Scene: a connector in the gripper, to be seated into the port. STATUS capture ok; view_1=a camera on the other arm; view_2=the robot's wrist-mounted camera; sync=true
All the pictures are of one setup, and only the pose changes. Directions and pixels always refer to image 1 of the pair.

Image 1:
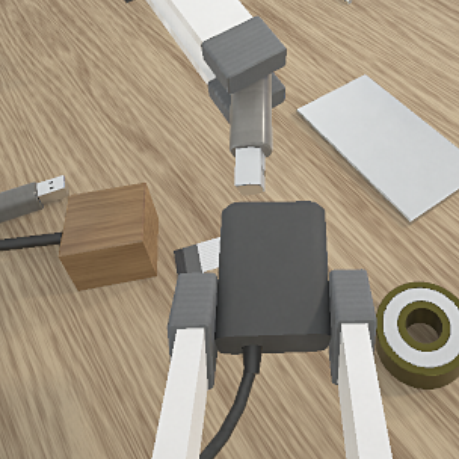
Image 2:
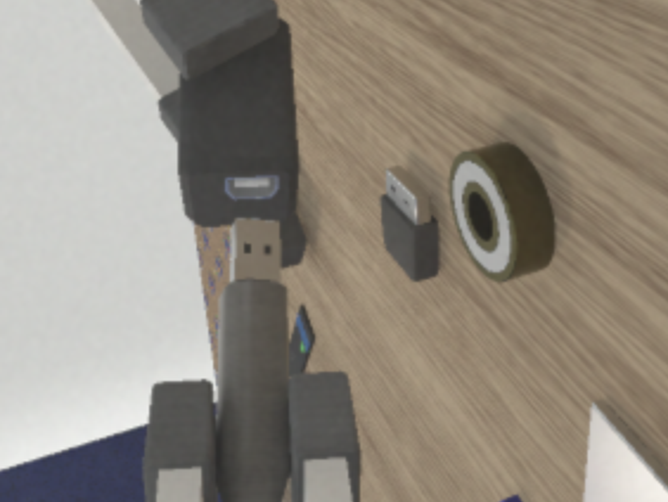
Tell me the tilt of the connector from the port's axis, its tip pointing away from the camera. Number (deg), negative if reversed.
2
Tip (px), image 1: [250, 190]

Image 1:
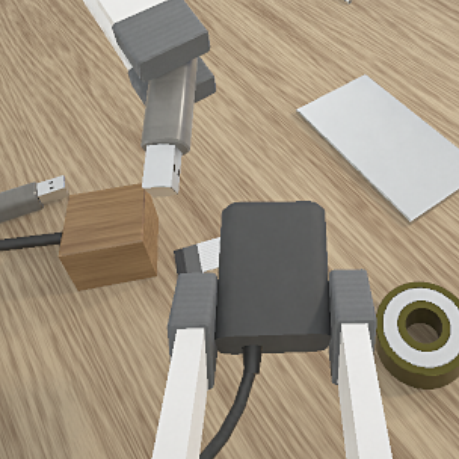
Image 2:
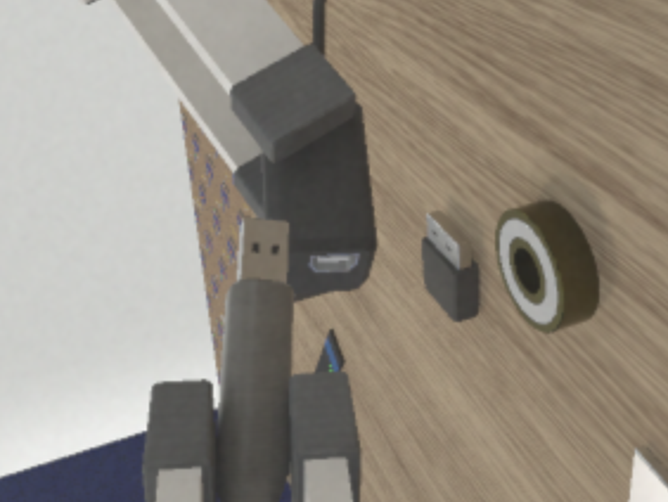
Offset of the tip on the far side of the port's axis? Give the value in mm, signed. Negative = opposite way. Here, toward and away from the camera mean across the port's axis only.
-12
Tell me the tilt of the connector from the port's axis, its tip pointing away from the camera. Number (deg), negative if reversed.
5
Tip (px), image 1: [161, 192]

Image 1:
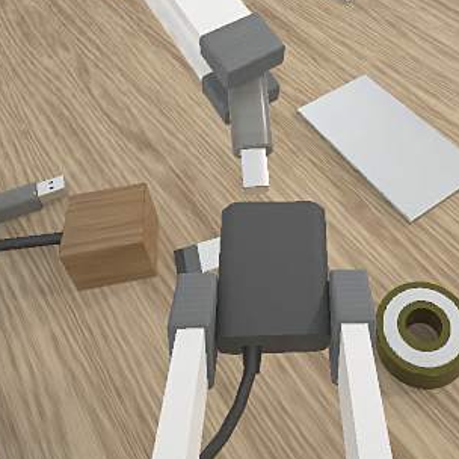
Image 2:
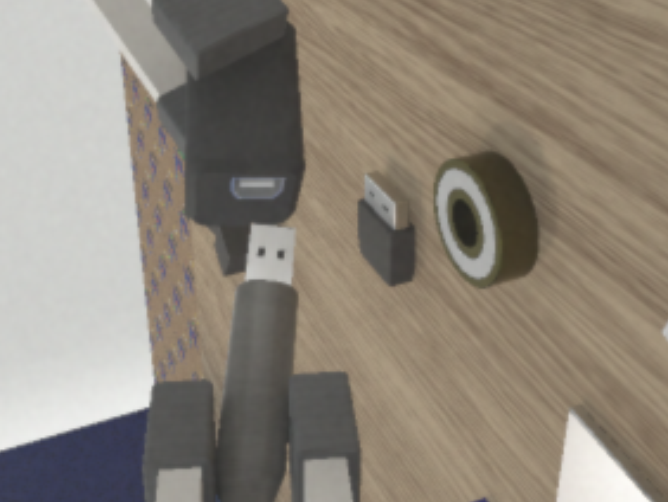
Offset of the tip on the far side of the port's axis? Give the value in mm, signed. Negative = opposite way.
2
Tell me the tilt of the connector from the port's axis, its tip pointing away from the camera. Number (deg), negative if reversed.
8
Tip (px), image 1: [256, 190]

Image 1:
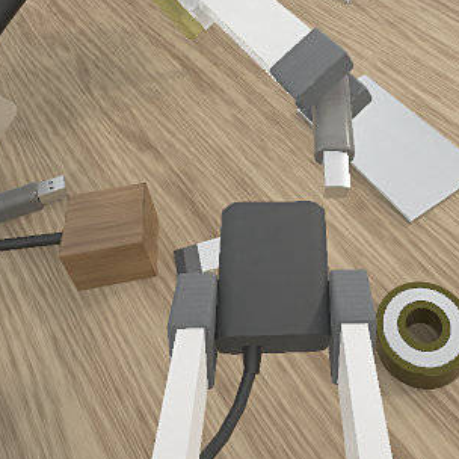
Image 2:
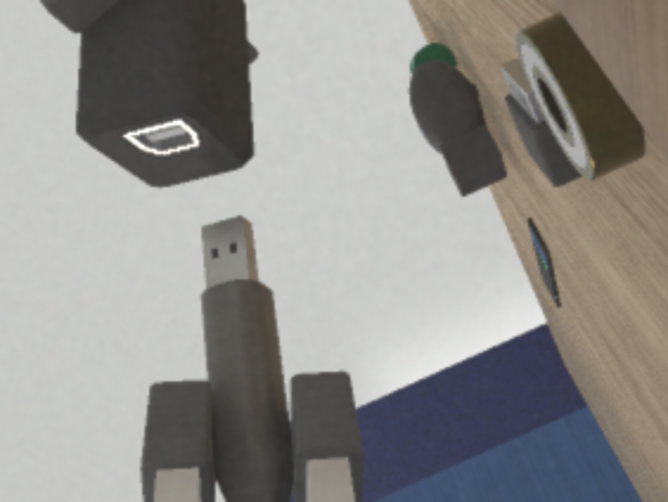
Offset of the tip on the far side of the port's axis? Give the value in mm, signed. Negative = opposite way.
1
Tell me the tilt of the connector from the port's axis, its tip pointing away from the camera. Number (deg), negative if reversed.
-4
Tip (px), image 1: [336, 192]
